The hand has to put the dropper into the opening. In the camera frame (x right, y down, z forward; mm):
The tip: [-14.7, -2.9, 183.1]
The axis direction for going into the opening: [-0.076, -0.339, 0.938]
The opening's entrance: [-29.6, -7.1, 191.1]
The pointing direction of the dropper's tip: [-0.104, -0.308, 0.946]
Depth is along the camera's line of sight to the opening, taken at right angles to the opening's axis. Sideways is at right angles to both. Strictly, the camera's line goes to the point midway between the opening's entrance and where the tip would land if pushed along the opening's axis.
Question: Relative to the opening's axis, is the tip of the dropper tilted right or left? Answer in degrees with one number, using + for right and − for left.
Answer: -1
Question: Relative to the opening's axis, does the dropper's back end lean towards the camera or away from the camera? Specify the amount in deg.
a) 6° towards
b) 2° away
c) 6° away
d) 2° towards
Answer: d
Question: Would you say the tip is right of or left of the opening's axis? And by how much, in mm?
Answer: Right, 14 mm
